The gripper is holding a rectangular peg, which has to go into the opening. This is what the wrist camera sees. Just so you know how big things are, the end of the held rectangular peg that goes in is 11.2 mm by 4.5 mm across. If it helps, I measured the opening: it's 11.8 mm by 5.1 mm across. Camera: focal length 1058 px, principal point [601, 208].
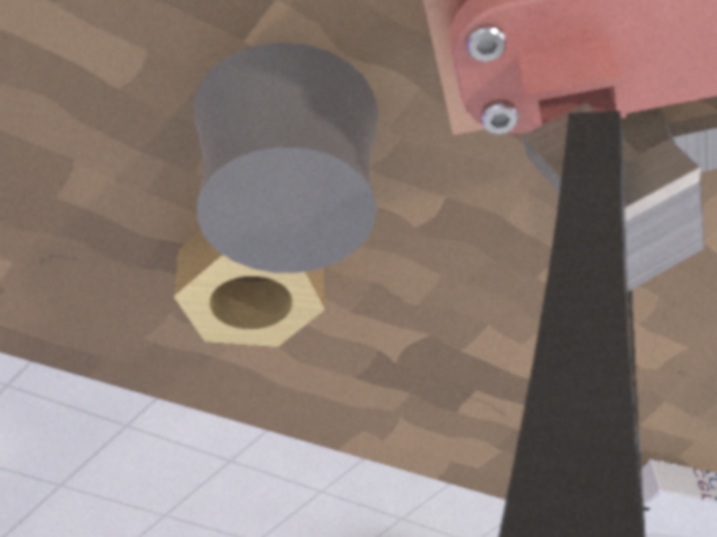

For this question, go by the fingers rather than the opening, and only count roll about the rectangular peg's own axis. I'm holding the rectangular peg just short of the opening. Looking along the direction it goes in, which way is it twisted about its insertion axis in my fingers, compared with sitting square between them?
Counterclockwise

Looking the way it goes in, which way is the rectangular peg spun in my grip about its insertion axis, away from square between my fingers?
Counterclockwise

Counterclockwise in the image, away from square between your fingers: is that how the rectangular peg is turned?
Yes

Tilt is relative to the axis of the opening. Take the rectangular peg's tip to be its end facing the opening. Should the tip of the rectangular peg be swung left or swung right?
It should be swung right.

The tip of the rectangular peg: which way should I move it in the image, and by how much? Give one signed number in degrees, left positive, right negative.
-19°

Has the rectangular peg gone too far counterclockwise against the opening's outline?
Yes

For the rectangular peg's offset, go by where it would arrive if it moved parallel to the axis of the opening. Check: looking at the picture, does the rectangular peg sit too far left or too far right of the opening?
Too far left

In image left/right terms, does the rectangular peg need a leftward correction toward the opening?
No

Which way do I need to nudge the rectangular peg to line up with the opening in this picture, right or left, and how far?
Right, 4 mm
